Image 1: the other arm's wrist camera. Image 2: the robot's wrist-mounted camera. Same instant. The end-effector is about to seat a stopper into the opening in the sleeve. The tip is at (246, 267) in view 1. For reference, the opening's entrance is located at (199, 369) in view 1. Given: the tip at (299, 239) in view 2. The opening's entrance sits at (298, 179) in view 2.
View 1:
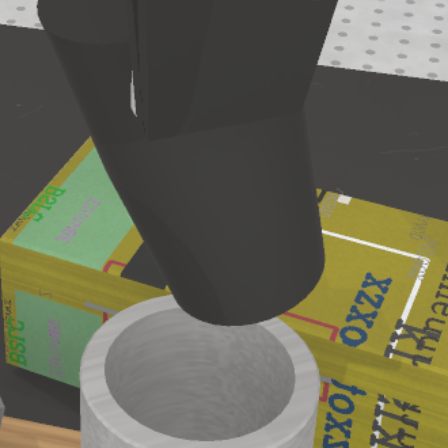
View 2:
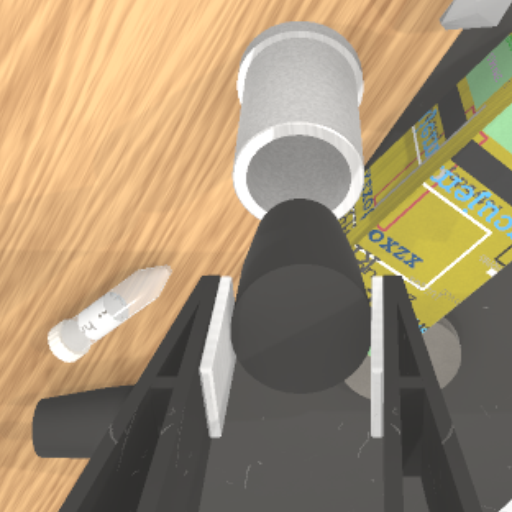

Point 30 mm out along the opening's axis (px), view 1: (208, 187)
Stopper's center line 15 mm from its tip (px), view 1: (217, 179)
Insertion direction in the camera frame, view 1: [0.02, 0.84, 0.54]
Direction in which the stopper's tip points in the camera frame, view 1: [0.31, 0.78, 0.55]
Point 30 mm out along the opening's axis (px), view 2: (297, 259)
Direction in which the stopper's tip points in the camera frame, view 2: [-0.10, -0.28, 0.96]
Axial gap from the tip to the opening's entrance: 16 mm
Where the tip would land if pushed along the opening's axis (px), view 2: (300, 198)
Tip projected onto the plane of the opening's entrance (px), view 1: (239, 360)
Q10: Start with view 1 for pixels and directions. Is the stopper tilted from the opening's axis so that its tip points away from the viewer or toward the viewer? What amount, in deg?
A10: Away, 5.1°
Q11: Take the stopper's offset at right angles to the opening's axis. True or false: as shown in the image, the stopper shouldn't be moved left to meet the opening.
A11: False
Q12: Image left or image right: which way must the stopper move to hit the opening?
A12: Image left
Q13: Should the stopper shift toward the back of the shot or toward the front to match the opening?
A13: Toward the front
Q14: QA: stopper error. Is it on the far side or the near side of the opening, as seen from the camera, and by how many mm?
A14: Far side, 2 mm
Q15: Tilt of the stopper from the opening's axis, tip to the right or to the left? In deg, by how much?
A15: Right, 16.5°
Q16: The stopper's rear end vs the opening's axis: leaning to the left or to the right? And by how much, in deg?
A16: Left, 16.5°
